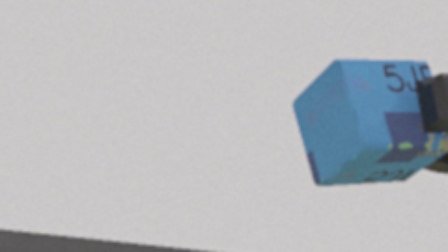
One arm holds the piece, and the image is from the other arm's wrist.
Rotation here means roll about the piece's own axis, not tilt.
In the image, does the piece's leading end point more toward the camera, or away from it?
toward
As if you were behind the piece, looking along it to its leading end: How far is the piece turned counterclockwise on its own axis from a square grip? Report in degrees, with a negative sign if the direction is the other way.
-12
